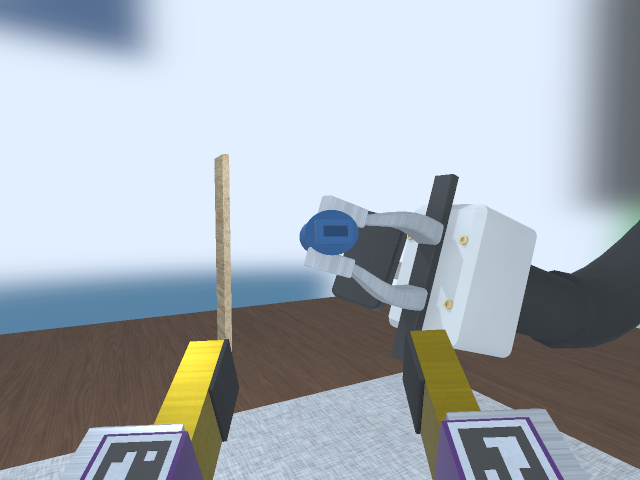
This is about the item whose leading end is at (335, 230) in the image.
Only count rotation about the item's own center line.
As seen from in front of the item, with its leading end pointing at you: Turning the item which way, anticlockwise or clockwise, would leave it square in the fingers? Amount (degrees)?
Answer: Clockwise, 16 degrees
